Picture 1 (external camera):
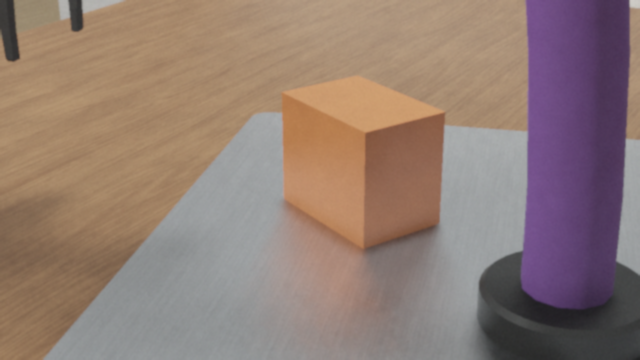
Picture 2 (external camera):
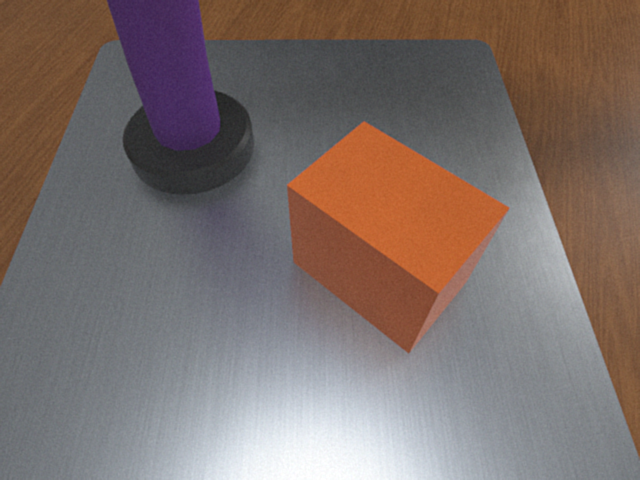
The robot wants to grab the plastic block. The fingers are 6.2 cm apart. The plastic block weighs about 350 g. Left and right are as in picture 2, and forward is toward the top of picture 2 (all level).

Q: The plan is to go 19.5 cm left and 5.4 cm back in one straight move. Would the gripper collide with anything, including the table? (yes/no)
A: no
